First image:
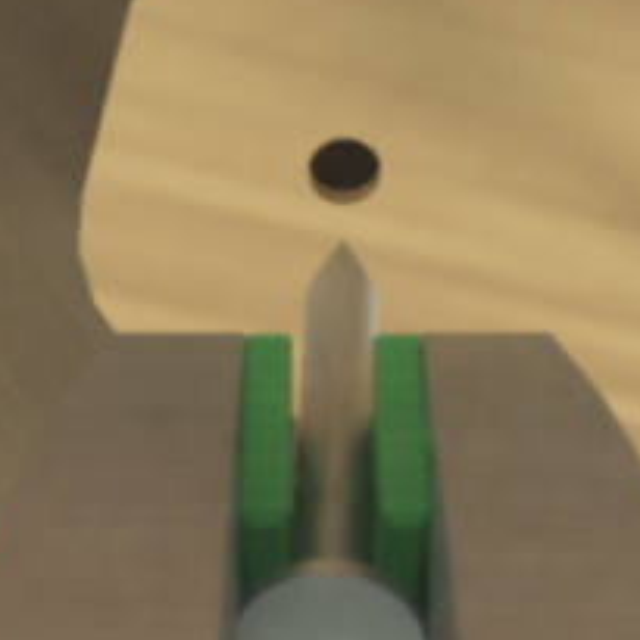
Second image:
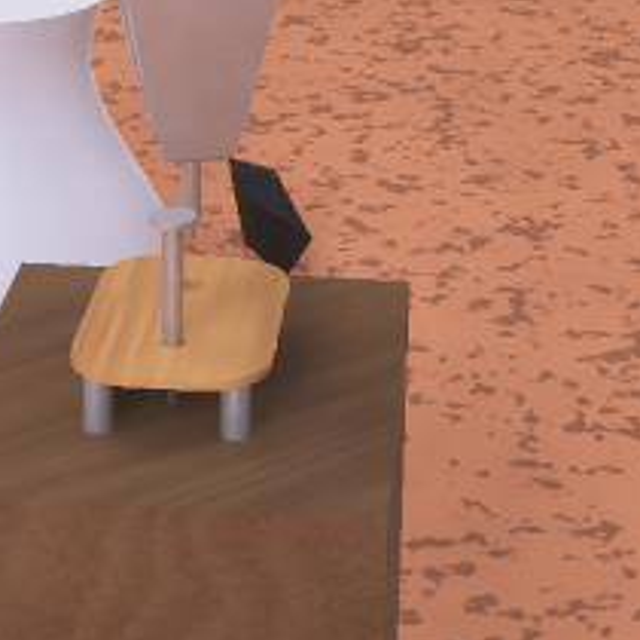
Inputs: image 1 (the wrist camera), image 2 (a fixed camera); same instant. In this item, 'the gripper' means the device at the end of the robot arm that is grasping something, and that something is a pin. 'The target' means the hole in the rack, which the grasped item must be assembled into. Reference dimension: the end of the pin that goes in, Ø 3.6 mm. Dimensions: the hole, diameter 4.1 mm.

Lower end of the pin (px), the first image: (343, 245)
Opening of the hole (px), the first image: (344, 171)
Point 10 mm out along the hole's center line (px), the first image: (345, 261)
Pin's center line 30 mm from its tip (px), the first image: (330, 586)
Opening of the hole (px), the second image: (191, 284)
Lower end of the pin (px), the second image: (190, 242)
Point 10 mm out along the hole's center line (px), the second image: (191, 232)
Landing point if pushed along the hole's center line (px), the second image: (190, 284)
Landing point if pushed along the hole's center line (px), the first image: (342, 174)
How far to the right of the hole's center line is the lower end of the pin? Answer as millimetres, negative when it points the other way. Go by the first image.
-0.1
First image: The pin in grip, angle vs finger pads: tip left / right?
Right
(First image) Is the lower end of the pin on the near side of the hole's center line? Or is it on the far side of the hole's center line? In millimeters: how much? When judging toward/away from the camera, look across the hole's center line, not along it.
Far side, 0.2 mm
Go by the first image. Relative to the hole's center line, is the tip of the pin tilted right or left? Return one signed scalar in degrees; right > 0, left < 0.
+1
